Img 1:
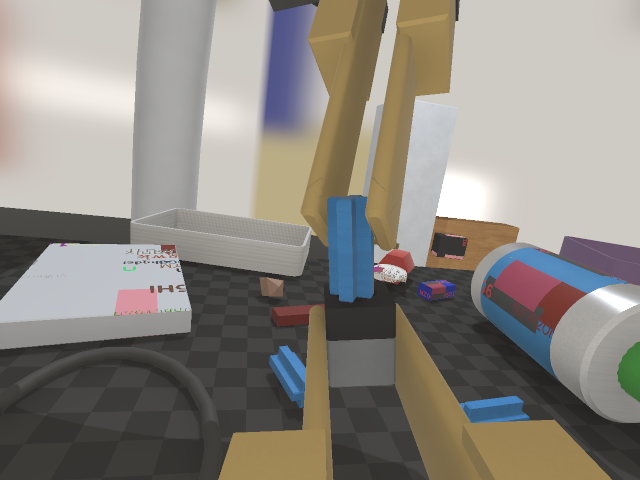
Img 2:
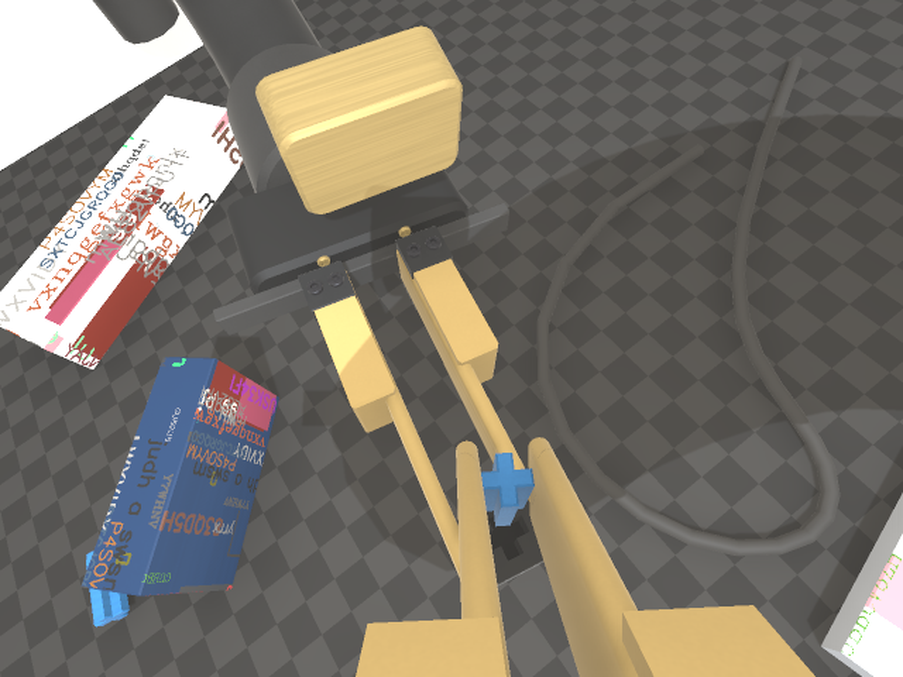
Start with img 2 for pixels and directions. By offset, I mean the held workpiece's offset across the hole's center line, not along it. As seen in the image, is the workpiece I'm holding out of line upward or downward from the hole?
upward

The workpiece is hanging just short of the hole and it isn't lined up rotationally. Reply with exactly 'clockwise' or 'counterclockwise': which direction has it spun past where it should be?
clockwise

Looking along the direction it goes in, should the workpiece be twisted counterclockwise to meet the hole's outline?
Yes.

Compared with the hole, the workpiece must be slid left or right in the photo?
Right
